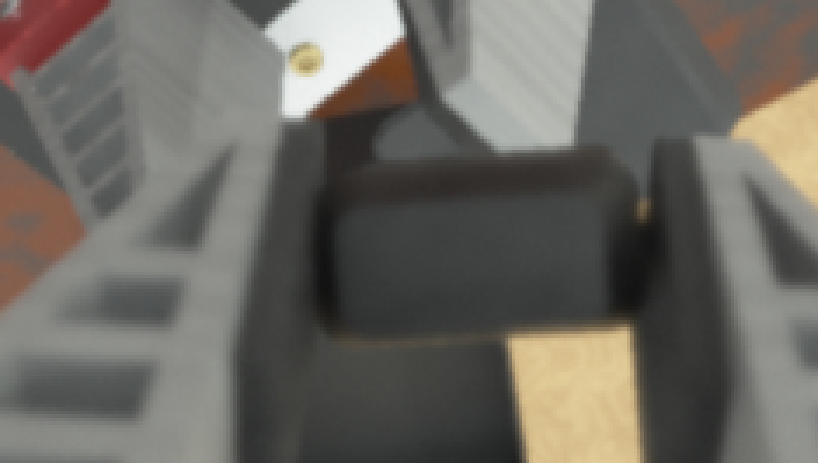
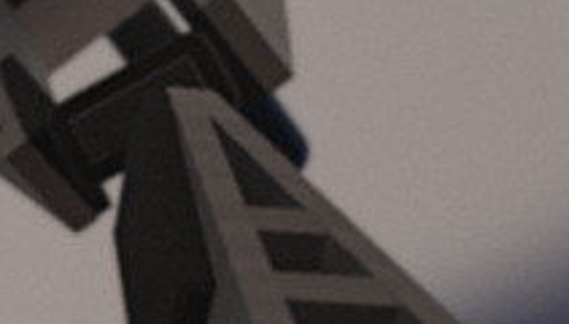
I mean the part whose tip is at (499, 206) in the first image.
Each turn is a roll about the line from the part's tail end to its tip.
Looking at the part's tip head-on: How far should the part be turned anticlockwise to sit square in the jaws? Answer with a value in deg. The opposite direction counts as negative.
7.9
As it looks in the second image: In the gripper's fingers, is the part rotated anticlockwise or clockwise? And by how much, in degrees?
7.9 degrees clockwise
